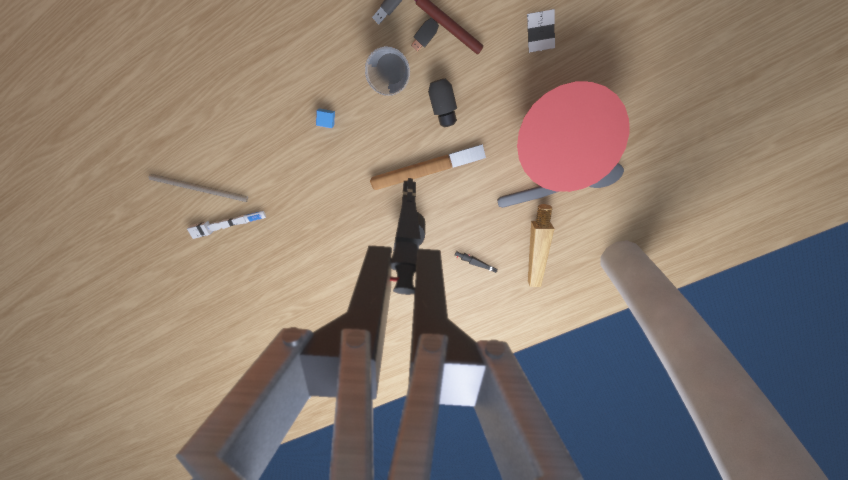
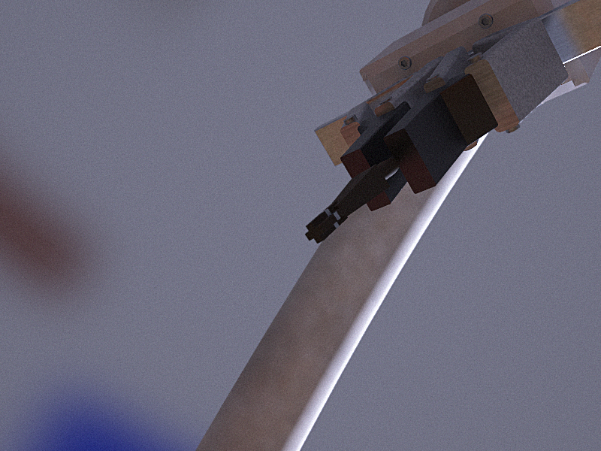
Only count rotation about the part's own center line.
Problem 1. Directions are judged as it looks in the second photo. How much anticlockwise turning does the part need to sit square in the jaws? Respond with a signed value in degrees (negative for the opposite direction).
-6

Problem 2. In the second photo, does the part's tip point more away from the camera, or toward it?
toward
